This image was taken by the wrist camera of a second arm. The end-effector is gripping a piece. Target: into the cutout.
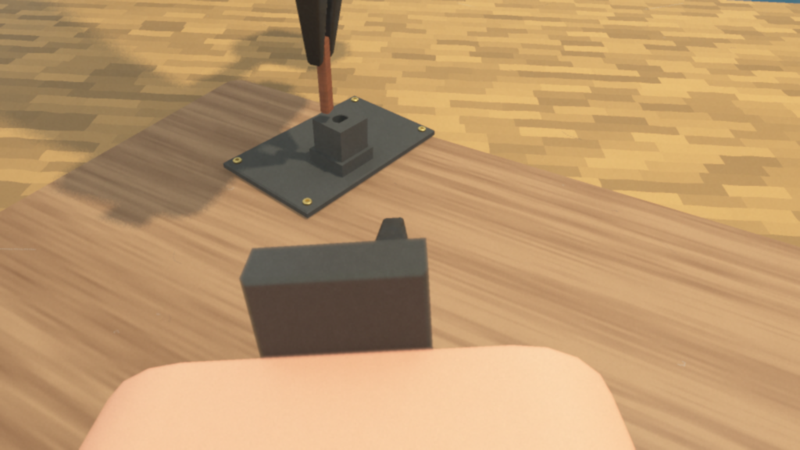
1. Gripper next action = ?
Turn the piece 22.4° clockwise, as seen from its upper end. Shift the piece 6 mm to the right and 1 mm further from the camera. Then guide it straight in.
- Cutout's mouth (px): (340, 118)
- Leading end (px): (327, 110)
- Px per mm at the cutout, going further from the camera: 1.0
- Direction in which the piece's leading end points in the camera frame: [-0.02, 0.75, 0.66]
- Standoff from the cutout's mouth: 6 mm
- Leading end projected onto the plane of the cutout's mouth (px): (328, 120)
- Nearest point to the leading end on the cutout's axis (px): (339, 108)
